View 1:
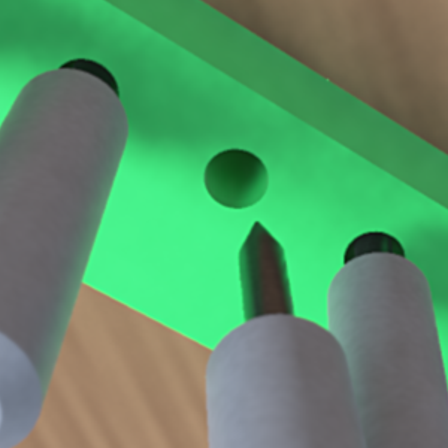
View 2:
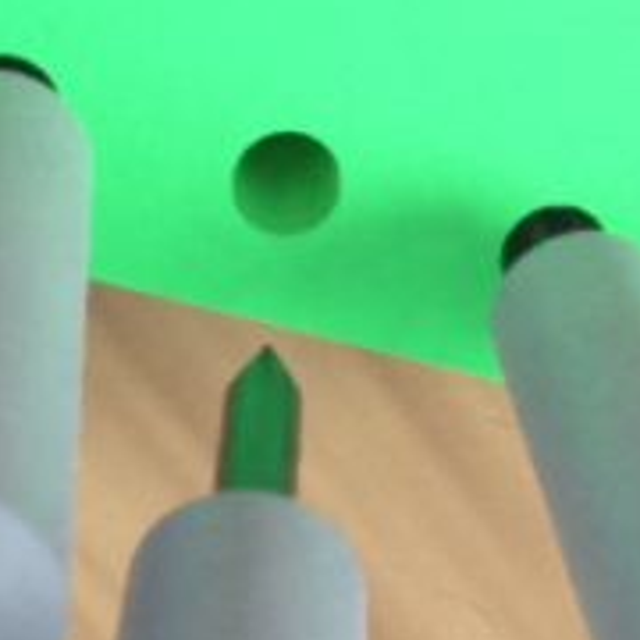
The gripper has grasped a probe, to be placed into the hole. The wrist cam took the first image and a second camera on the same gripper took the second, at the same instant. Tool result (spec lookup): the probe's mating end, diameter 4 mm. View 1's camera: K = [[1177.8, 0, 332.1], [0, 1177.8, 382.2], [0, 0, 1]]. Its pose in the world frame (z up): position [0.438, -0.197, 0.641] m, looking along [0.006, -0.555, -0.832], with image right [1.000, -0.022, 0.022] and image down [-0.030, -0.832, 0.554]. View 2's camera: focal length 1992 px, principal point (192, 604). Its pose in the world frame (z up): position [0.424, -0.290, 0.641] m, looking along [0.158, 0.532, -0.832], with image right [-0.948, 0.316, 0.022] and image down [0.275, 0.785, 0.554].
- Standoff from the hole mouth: 15.2 mm

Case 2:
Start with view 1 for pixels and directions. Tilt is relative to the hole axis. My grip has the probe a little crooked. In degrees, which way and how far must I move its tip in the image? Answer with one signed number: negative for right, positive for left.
-5.4°

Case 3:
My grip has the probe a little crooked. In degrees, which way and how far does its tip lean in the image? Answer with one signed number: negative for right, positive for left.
5.4°
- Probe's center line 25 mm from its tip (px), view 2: (243, 612)
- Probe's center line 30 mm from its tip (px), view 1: (284, 428)
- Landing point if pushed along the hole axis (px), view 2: (254, 234)
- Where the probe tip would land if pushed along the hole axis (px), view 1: (261, 156)
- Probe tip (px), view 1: (257, 223)

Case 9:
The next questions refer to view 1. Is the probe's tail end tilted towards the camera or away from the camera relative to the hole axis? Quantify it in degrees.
Away, 1.0°
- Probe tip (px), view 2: (268, 349)

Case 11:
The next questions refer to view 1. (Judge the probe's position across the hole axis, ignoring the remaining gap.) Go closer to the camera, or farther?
Farther.

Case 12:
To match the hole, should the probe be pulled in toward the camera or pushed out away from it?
Pushed out

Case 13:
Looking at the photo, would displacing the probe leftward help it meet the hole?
Yes

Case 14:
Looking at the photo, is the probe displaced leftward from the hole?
No
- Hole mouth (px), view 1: (236, 179)
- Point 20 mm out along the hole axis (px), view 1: (225, 274)
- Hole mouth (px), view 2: (286, 184)
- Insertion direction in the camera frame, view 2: [-0.02, -0.55, 0.83]
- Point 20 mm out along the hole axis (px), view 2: (311, 335)
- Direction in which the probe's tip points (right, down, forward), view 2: [0.07, -0.55, 0.83]

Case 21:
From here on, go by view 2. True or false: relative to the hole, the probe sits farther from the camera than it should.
True

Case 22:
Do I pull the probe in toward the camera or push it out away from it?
Pull it in toward the camera, 2.8 mm.

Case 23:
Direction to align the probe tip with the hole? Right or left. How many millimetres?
Right, 2.3 mm

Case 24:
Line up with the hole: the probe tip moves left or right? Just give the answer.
Right
